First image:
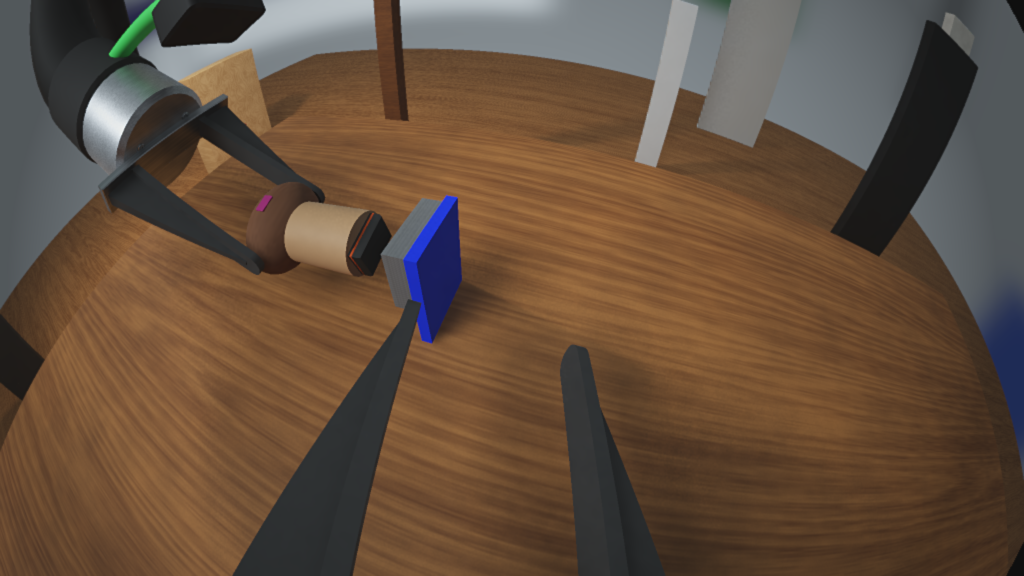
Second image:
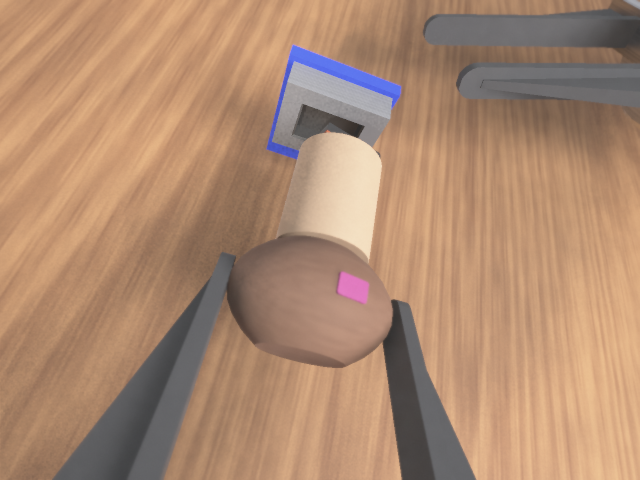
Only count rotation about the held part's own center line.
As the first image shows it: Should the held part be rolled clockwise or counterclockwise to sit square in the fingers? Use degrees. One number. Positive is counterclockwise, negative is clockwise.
-15.6
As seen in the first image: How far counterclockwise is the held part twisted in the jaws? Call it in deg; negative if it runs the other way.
+15.6
